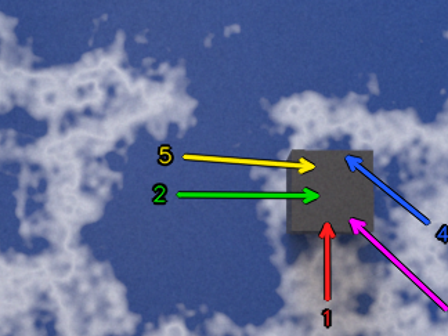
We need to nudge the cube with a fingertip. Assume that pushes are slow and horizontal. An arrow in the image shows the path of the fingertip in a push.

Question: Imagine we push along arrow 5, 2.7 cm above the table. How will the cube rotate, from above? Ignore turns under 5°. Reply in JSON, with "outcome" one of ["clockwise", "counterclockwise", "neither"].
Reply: {"outcome": "clockwise"}
